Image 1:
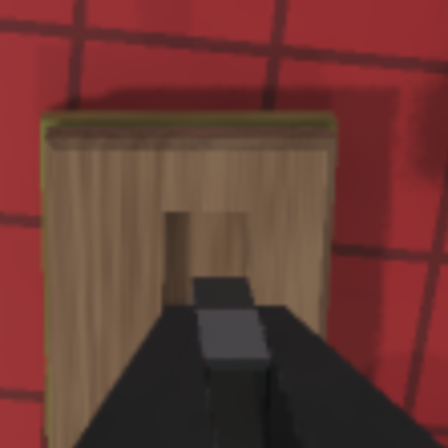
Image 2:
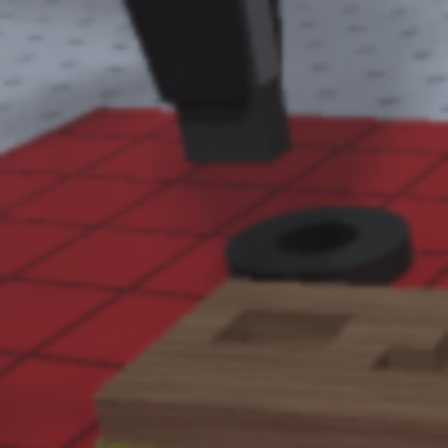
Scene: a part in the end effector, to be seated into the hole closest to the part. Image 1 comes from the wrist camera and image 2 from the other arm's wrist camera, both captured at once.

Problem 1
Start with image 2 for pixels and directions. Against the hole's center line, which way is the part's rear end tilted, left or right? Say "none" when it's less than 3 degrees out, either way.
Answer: none
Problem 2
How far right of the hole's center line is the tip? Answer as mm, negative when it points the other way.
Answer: -2.1
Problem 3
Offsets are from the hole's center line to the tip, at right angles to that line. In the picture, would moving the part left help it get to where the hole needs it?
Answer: No
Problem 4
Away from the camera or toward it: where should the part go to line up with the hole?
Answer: Toward it
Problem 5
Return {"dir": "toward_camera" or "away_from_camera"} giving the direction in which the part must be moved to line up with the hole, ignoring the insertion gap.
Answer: {"dir": "toward_camera"}
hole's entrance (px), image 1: [204, 275]
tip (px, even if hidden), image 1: [218, 330]
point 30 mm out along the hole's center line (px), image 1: [217, 345]
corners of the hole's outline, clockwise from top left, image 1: [163, 211], [249, 211], [244, 338], [161, 338]
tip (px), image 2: [239, 156]
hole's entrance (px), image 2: [283, 328]
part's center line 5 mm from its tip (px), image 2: [234, 126]
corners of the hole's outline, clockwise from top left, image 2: [208, 342], [244, 308], [356, 314], [324, 348]
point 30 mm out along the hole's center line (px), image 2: [253, 160]
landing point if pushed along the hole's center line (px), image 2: [270, 327]
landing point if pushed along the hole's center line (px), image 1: [205, 261]
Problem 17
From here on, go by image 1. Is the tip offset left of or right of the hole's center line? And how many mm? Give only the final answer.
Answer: 0.5 mm right
